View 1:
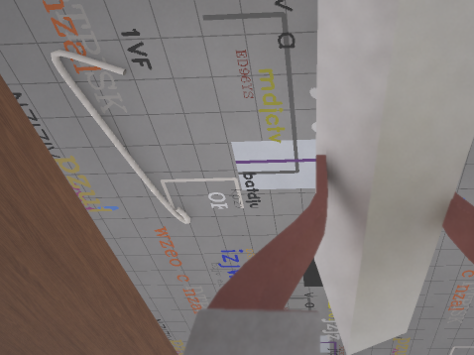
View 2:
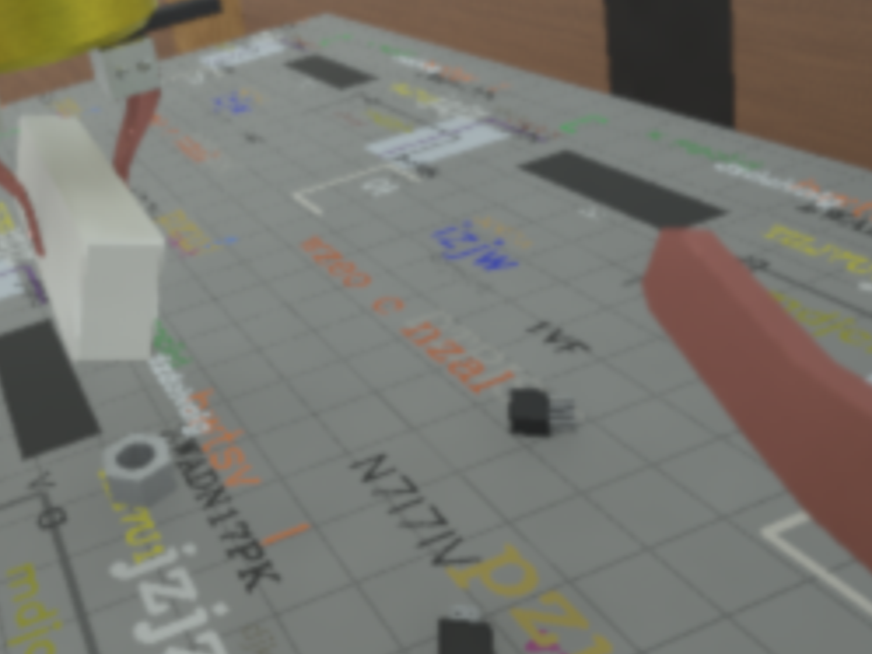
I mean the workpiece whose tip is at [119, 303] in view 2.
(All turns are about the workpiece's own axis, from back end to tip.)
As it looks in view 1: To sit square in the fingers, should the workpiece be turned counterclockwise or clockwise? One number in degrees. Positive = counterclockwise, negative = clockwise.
-18
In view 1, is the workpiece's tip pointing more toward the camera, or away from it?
away
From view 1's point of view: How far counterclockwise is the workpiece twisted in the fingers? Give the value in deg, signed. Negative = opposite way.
18
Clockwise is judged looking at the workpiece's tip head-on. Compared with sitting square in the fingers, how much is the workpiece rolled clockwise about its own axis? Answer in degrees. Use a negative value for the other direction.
18
